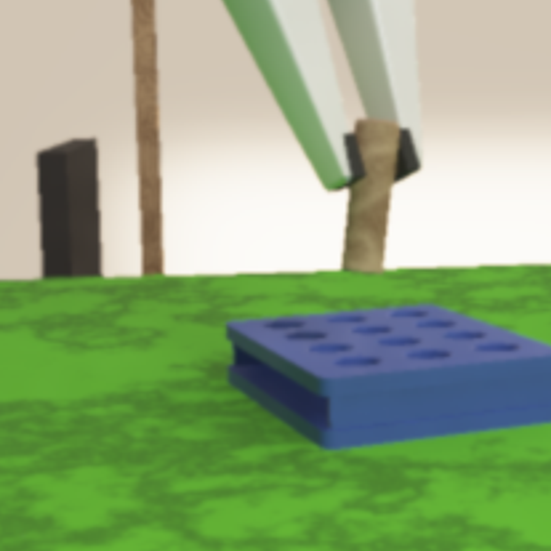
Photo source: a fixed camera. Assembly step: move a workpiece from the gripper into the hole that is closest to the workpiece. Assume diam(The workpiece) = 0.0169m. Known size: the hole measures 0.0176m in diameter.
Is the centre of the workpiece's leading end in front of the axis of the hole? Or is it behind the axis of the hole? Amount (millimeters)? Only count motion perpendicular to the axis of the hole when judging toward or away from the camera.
Hard to tell from this view: somewhere between 11.0 mm in front and 10.0 mm behind. I'd look again from closer, or from another side.

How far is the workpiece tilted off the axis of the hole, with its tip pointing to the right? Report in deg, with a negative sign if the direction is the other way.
-7

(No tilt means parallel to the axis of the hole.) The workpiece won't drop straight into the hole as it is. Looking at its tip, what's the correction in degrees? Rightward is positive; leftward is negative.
+7°

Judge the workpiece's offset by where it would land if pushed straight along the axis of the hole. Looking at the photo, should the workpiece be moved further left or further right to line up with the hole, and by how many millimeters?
Further left, 2.6 mm

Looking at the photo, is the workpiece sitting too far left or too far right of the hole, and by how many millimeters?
Too far right, 2.6 mm

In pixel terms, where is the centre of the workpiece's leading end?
(361, 272)

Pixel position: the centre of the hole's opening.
(356, 361)

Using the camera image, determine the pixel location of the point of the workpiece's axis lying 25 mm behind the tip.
(368, 206)

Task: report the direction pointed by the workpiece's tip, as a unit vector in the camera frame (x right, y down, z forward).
[-0.11, 0.99, 0.04]

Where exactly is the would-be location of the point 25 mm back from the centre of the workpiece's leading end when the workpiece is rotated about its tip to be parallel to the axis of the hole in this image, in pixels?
(360, 206)

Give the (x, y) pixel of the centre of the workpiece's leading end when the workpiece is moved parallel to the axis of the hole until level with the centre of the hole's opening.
(363, 362)
